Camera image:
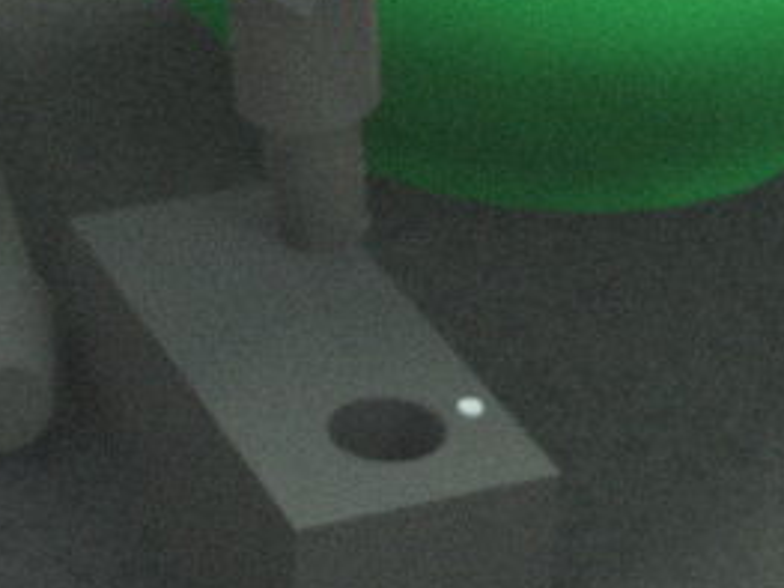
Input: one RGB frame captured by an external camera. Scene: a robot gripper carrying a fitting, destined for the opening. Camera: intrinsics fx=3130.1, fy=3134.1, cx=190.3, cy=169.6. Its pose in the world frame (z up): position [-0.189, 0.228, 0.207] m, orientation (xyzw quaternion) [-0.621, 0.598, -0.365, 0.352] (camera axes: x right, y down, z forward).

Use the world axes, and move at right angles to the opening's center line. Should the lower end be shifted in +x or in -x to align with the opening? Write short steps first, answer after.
Move right ≈ 7.2 mm, along [-0.06, -1.00, 0.00]
Move away from the camera ≈ -32.8 mm, along [1.00, -0.06, 0.00]
x: 7.2 × -0.06 + -32.8 × 1.0 = -33.2 mm
=> -x

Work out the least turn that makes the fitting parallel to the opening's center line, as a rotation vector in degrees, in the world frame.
[8, 2, 0]

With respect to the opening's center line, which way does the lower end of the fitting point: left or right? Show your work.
Lower end at x=321, y=228
20 mm back along its center line: x=304, y=49
If it were straight, that would be at x=332, y=45
The difference has a component of 27.3 px left
At about 10.61 px/mm, that's 27.3 / 10.61 = 2.6 mm
Its upper end leans asin(2.6 / 20) = 7° that way, so its lower end points right
=> right

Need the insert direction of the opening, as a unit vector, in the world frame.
[0.00, 0.00, -1.00]

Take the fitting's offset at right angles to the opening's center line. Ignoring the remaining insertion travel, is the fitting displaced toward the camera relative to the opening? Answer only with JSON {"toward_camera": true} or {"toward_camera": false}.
{"toward_camera": false}

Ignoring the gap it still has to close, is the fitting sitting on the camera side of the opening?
No

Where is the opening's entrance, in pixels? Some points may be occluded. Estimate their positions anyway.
x=385, y=427

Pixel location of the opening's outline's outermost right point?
x=444, y=431

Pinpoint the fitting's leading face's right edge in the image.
x=365, y=227

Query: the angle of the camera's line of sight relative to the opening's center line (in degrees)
57 degrees

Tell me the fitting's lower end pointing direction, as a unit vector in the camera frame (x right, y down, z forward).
[0.10, 0.85, 0.51]

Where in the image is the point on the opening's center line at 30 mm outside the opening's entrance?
x=407, y=127

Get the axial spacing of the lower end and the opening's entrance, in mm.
0.7 mm

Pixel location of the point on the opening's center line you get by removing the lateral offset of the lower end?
x=386, y=420

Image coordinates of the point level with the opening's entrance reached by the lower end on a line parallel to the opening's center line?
x=320, y=235
